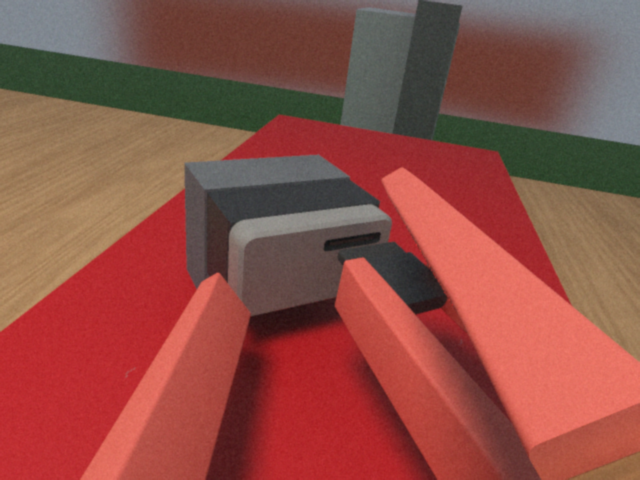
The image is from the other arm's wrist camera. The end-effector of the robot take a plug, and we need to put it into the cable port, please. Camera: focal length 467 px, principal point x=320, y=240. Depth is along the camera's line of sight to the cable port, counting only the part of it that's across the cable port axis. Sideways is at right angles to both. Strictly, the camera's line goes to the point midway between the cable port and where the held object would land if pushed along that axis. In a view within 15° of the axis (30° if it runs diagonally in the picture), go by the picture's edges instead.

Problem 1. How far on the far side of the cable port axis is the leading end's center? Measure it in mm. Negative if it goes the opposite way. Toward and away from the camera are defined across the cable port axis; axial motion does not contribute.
-1
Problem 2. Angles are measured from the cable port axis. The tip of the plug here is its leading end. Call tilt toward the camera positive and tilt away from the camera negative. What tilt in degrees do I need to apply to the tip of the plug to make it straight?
-2°
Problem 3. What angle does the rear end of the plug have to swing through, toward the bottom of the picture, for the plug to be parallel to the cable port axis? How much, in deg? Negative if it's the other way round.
-4
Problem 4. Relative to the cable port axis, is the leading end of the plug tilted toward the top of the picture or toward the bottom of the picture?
Up
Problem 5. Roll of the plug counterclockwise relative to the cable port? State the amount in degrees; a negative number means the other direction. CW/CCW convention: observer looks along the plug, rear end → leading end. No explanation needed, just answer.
0
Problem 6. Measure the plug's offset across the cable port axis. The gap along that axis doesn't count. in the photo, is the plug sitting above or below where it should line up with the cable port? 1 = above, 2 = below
1
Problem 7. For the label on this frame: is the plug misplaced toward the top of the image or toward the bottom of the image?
Top
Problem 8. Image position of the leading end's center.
x=366, y=250
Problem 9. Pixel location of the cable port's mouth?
x=353, y=241
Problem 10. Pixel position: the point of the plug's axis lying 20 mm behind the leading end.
x=392, y=277
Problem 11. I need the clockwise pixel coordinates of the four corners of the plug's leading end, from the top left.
x=338, y=250, x=395, y=240, x=393, y=250, x=336, y=260
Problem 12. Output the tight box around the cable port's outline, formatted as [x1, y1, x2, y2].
[323, 232, 380, 251]
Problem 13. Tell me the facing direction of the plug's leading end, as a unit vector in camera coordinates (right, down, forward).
[-0.45, -0.53, 0.71]
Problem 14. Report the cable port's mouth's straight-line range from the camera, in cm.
21.3 cm
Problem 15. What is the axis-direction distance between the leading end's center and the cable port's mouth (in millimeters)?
11
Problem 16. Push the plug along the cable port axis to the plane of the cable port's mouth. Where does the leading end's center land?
x=353, y=238
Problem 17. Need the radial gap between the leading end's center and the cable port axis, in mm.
1
